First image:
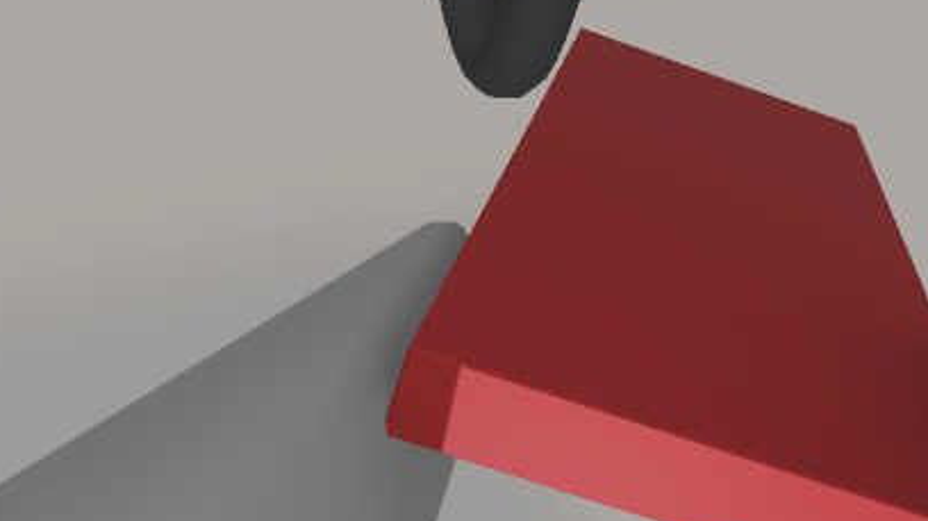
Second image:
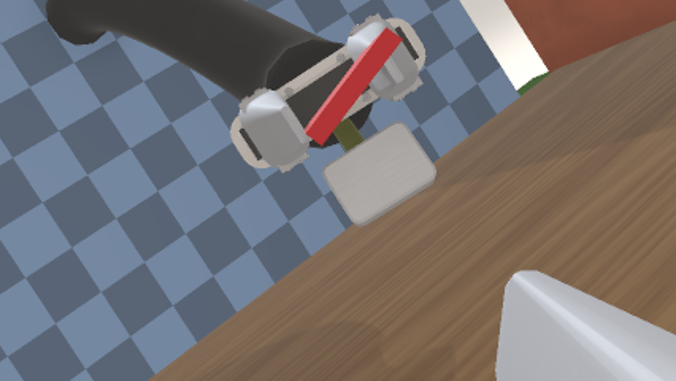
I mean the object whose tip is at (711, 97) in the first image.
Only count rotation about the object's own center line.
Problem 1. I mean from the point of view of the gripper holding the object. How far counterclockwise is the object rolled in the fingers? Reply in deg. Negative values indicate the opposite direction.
-20.3
